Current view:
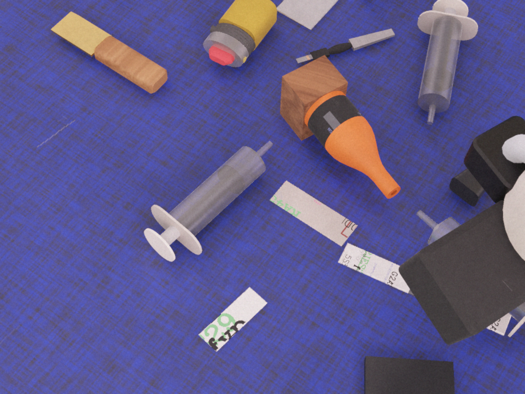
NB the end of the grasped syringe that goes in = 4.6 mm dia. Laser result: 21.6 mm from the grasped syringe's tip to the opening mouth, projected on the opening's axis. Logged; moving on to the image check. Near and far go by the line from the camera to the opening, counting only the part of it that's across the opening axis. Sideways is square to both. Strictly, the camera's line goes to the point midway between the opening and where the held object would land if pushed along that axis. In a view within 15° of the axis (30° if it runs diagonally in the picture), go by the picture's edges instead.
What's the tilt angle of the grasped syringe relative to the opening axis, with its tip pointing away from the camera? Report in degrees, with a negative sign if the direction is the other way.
-7
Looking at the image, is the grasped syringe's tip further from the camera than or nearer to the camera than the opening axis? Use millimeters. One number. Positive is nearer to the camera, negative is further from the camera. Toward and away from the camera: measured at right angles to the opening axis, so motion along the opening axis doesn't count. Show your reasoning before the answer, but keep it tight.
Tip at (418, 212), opening at (393, 192)
Gap along the axis ≈ 21.6 mm
Pushed straight in, it lands at (397, 187)
Its miss has a component of 2.1 px nearer to the camera
Scale that way ≈ 0.53 px/mm
Offset = 2.1 / 0.53 = 4.0 mm
Answer: 4.0
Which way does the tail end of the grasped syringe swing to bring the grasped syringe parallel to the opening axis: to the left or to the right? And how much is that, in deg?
10° left
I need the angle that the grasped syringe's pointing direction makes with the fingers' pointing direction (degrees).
77
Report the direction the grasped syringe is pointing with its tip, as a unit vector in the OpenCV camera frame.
[-0.70, -0.64, 0.31]
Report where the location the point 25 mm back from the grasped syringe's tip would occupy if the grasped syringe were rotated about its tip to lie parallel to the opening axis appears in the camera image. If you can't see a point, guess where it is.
(442, 241)
